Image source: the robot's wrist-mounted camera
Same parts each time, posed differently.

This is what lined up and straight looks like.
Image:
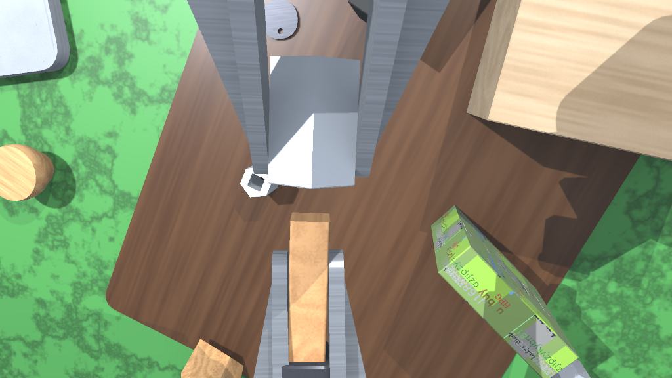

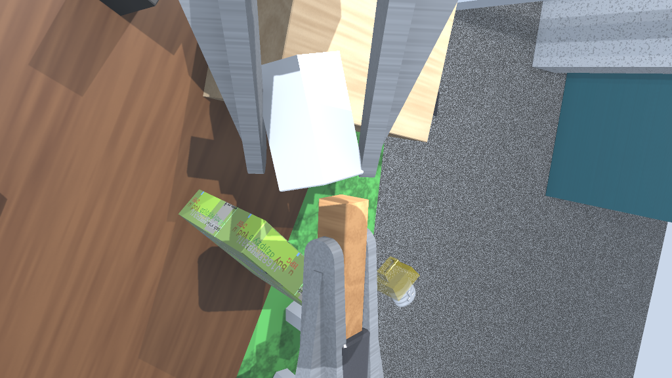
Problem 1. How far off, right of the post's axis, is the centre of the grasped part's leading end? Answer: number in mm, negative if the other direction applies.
-6.1
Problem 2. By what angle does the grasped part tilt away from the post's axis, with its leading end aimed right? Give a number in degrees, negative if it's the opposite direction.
14
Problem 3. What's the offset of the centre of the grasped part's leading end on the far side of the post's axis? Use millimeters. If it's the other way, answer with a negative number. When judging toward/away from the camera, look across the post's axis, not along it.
-5.7
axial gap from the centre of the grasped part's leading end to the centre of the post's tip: 5.5 mm

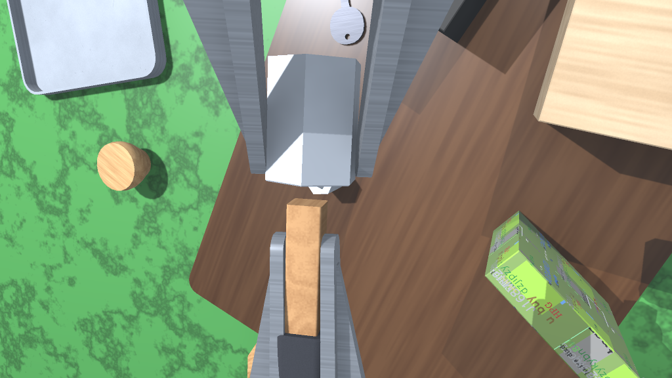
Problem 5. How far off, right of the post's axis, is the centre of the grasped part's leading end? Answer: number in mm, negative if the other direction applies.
0.9
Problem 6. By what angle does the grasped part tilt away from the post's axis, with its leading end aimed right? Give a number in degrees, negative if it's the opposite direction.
0
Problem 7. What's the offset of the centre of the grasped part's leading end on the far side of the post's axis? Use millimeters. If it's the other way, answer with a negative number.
-12.3
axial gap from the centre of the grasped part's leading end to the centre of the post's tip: 7.8 mm

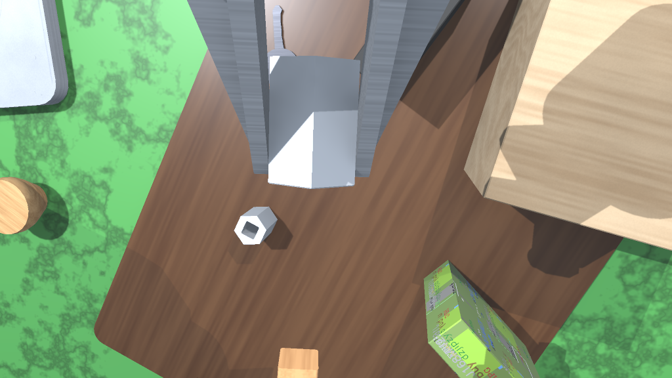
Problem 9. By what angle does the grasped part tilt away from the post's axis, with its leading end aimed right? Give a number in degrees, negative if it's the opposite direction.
2
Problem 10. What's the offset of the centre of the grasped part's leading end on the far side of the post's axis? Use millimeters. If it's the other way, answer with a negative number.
7.0
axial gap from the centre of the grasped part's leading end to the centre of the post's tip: 42.7 mm

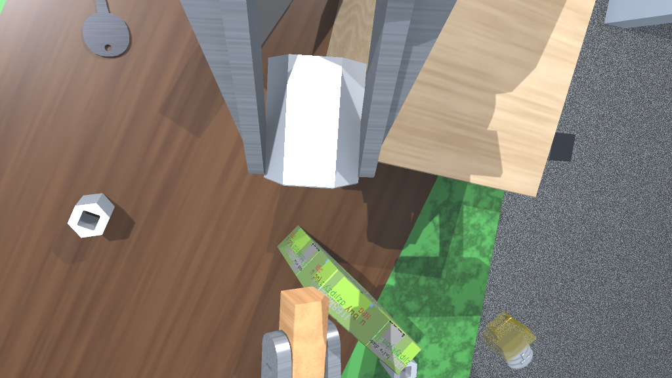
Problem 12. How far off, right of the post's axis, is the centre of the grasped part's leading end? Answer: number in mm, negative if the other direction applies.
0.0
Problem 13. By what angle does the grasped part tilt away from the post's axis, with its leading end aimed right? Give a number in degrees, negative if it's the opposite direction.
0
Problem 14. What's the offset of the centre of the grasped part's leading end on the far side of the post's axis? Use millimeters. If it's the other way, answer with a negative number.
0.1
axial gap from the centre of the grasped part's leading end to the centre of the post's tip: 29.1 mm

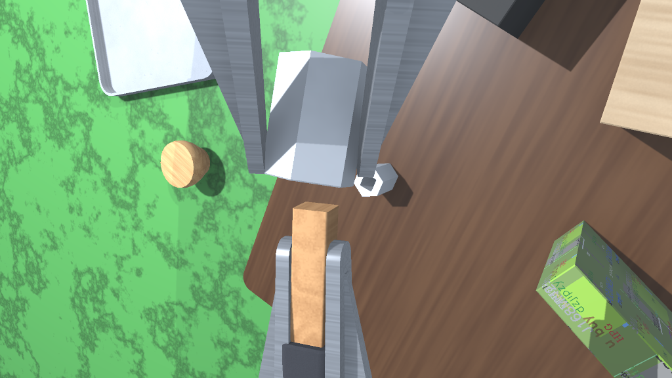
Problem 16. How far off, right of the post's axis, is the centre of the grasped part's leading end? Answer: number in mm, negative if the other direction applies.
-2.2
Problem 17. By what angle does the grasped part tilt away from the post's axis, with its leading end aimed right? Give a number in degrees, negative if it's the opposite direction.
-7
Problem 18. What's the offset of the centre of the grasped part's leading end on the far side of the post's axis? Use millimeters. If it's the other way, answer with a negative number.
-6.3
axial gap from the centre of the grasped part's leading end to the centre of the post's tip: 7.8 mm

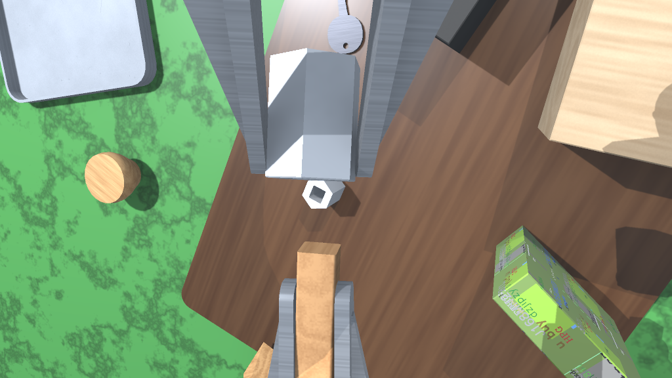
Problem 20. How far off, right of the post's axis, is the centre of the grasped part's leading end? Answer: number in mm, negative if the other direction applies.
-2.5
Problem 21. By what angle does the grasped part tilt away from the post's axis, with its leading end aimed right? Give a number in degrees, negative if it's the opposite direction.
-1
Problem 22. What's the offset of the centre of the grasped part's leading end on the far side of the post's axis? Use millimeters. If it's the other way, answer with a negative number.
0.1
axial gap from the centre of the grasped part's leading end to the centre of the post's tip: 17.0 mm

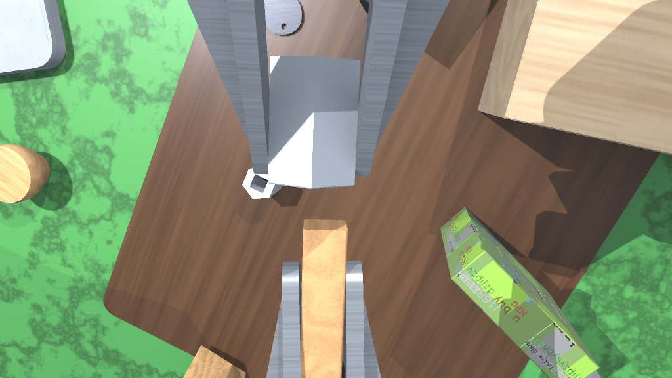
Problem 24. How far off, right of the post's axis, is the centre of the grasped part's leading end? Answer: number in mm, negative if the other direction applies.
-3.4
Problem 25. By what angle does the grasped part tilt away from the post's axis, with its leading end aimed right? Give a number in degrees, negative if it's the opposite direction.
0
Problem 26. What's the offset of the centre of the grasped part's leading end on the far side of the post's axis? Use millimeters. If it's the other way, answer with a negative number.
12.4
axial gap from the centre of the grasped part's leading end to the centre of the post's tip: 7.6 mm
